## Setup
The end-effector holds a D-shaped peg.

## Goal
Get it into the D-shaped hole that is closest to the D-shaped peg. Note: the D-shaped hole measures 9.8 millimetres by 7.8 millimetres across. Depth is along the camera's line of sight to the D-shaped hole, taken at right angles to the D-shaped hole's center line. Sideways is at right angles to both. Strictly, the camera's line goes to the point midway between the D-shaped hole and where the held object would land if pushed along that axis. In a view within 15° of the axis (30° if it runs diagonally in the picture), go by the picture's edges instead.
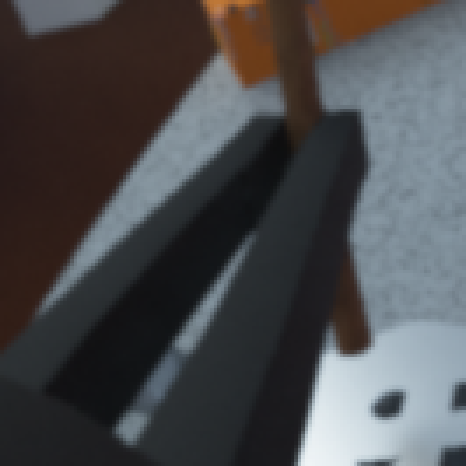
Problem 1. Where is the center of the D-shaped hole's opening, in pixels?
[391, 404]

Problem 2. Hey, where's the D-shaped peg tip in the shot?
[358, 351]

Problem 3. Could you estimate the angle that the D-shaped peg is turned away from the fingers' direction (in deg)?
108

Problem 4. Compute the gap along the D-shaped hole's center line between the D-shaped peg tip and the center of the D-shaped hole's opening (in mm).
17

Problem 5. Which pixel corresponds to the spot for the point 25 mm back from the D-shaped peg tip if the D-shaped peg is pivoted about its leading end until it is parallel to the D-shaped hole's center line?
[320, 258]

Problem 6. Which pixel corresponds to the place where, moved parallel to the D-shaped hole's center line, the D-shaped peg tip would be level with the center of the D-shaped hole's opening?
[382, 406]

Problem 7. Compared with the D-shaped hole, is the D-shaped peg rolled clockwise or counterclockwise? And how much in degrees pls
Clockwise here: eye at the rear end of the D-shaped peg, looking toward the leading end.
Hard to tell from this view: somewhere between 30 deg clockwise and 4 deg counterclockwise. I'd look again from closer, or from another side.

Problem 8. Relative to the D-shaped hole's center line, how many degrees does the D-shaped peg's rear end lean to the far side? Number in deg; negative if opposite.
19

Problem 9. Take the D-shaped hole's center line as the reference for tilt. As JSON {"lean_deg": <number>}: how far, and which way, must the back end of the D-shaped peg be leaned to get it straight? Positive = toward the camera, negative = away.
{"lean_deg": 19}

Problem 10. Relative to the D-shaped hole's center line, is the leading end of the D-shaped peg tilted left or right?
Left

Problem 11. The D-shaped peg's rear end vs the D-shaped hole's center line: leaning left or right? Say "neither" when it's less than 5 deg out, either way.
Right
